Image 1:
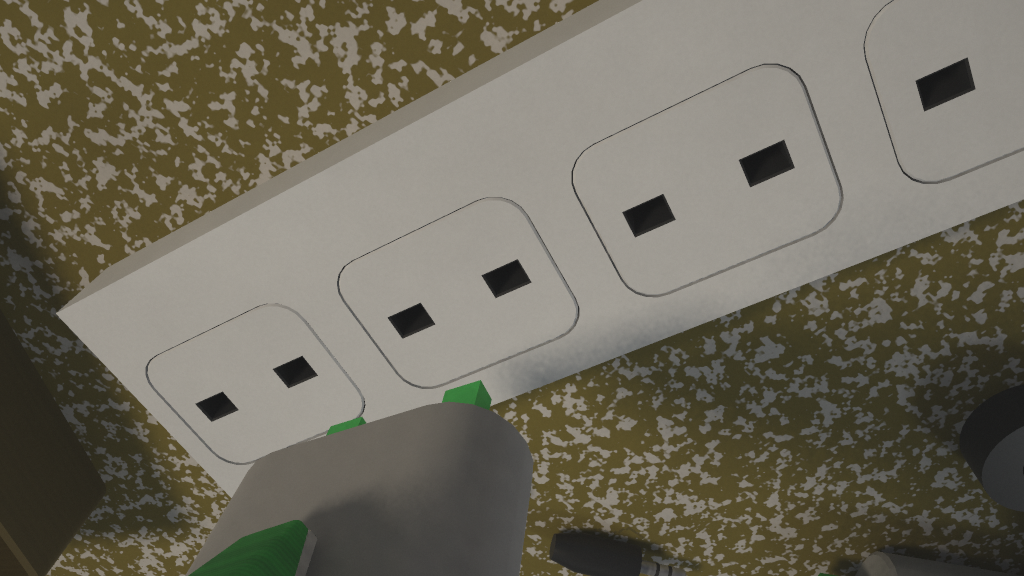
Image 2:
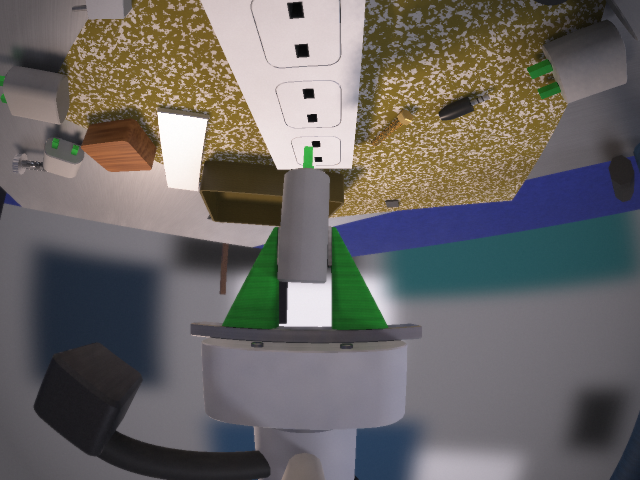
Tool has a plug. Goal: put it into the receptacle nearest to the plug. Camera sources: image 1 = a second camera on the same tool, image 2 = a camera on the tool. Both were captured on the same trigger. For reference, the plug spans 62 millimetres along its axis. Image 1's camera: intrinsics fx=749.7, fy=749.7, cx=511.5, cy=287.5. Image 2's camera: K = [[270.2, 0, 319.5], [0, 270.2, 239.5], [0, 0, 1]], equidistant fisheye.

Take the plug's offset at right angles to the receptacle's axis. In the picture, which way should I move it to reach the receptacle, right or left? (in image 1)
right

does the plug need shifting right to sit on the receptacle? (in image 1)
yes

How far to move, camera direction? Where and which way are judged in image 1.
3.1 mm toward the camera.

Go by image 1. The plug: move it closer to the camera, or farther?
Closer

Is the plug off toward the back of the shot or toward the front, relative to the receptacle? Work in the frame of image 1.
Toward the back

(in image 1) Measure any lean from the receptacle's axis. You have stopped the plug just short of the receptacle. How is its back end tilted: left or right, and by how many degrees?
Left, 3°

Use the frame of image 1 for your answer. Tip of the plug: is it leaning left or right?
Right.

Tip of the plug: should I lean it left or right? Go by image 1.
Left.

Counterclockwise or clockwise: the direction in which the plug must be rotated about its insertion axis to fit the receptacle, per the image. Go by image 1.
counterclockwise

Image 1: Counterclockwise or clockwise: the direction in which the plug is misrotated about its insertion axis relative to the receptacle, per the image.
clockwise
